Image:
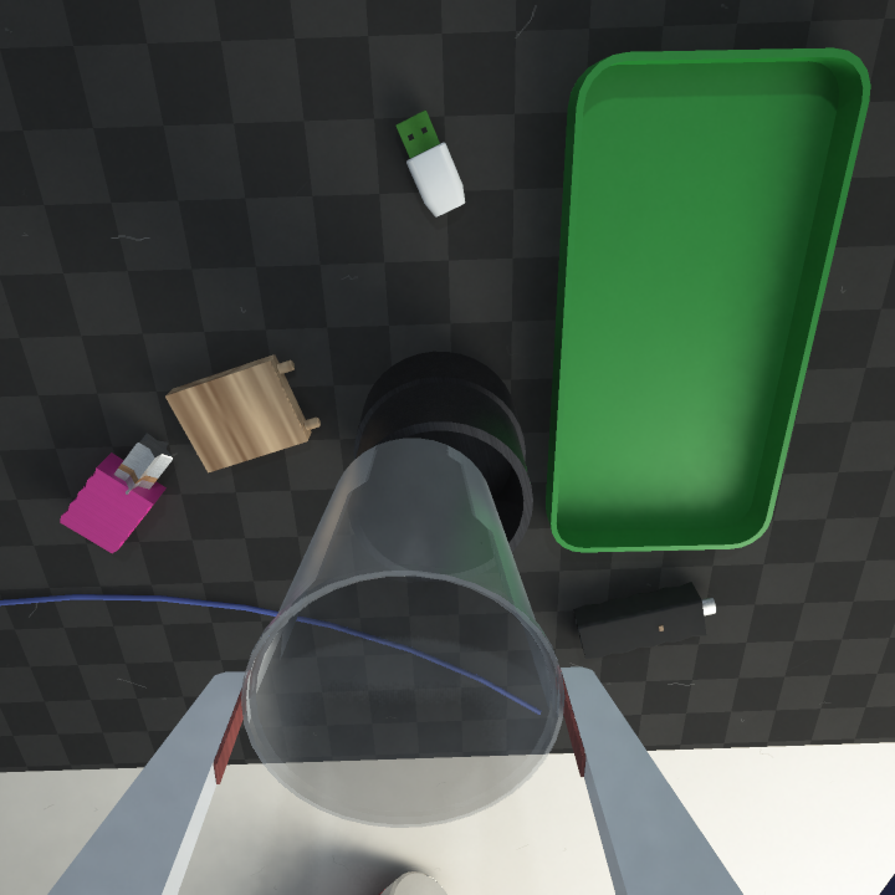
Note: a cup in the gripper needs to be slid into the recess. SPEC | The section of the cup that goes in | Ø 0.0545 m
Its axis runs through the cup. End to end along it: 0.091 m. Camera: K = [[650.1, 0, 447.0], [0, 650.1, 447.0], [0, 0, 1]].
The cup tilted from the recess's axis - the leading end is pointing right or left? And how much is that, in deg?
Left, 1°
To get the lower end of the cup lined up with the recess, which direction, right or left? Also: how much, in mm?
Right, 9.3 mm
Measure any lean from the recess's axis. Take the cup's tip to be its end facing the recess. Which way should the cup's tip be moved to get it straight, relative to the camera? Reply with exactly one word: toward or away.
toward
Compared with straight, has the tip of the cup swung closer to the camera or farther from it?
farther
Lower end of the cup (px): (412, 513)
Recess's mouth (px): (440, 506)
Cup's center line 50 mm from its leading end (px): (409, 597)
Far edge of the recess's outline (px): (437, 574)
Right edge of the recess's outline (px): (523, 508)
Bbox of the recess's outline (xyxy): [356, 431, 523, 574]
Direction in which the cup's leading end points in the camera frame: [-0.03, -0.35, 0.94]
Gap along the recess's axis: 5.8 mm
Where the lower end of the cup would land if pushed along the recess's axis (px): (413, 504)
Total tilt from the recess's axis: 5°
